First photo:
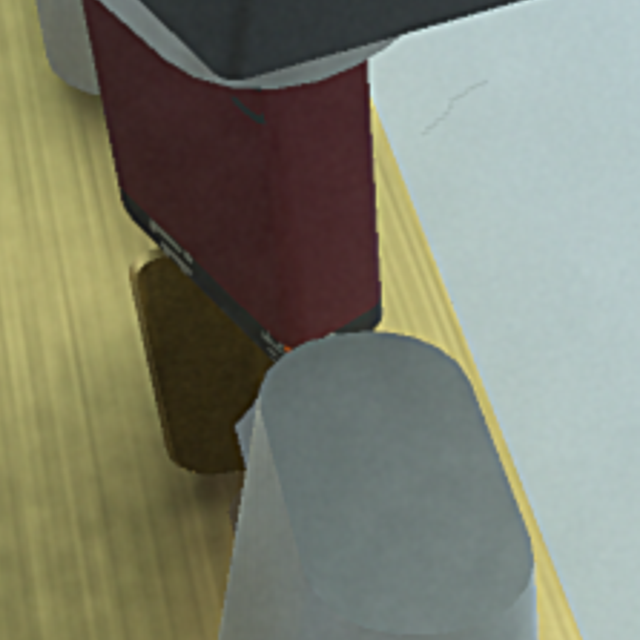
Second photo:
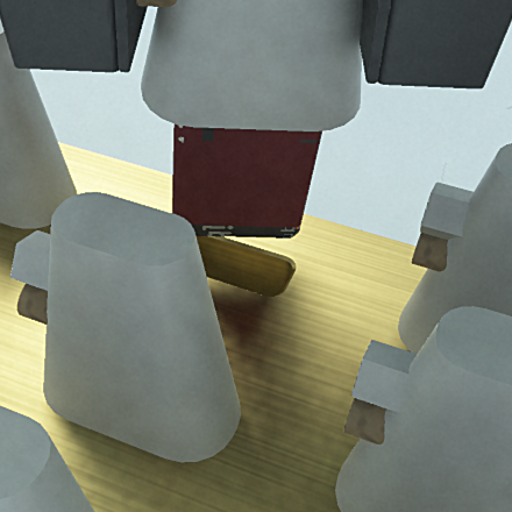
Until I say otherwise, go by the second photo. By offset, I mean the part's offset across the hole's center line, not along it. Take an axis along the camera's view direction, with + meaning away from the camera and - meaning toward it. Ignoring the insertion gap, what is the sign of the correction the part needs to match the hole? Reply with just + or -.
-
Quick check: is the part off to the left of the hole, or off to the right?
It's off to the right.
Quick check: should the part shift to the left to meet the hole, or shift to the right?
It should shift to the left.
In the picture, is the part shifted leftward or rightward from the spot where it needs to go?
It's shifted rightward.
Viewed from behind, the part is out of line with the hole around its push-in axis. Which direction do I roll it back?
Clockwise
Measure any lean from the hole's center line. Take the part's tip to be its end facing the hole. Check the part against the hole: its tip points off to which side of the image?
Left
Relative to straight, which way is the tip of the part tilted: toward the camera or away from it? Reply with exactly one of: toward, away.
away
